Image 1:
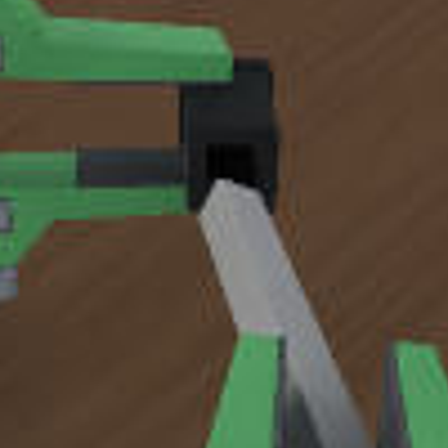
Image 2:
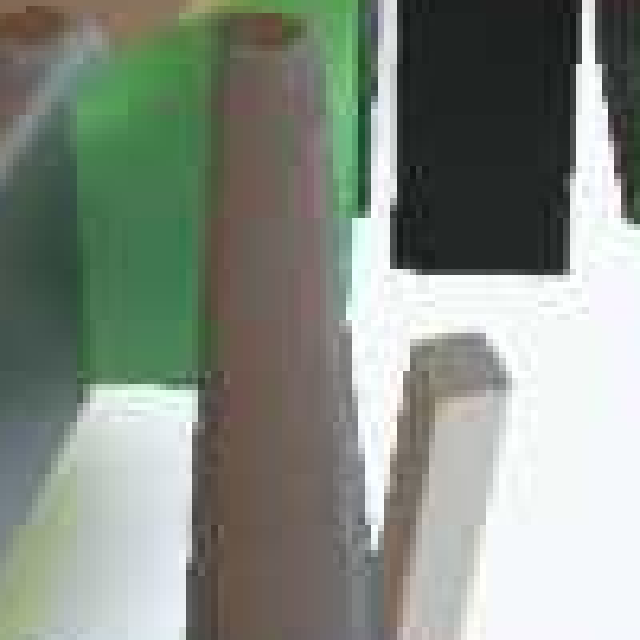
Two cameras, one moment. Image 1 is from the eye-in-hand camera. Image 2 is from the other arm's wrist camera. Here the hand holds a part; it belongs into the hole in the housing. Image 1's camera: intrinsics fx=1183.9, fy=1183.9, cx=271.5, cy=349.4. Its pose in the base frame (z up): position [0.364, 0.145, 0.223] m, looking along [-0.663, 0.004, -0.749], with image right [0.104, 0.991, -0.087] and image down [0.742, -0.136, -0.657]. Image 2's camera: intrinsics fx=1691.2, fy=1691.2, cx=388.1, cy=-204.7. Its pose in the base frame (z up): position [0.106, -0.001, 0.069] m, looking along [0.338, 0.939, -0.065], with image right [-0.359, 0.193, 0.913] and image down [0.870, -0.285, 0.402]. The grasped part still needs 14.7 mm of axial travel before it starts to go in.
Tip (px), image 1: x=229, y=205
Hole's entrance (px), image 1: x=232, y=171
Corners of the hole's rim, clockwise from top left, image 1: x=207, y=145, x=259, y=146, x=257, y=196, x=206, y=195
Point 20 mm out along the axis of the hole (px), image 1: x=237, y=210
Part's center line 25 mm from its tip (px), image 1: x=257, y=278
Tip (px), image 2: x=460, y=363
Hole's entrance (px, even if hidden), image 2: x=477, y=227
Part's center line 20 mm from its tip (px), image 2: x=435, y=507
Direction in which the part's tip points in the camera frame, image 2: [0.12, -0.89, -0.43]
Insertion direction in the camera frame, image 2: [0.02, -0.96, -0.29]
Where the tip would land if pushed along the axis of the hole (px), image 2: x=465, y=233
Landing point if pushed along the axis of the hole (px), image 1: x=226, y=177
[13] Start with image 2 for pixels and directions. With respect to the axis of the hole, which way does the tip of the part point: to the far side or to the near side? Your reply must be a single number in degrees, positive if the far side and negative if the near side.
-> -8
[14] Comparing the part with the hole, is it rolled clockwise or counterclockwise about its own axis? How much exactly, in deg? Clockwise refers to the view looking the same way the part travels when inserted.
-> 23° clockwise
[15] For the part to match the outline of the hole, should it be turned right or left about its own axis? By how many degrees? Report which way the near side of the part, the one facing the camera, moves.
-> 23° left
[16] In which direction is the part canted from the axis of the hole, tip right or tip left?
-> Right
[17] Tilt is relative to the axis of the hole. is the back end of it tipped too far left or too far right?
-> left
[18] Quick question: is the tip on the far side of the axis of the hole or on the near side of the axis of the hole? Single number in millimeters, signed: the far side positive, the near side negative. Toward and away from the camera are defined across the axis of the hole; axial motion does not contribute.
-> -1
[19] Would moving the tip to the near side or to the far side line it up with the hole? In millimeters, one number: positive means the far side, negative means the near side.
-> 1
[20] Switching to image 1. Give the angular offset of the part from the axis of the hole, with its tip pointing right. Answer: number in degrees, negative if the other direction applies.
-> -8
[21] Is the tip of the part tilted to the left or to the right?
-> The tip is tilted to the left.
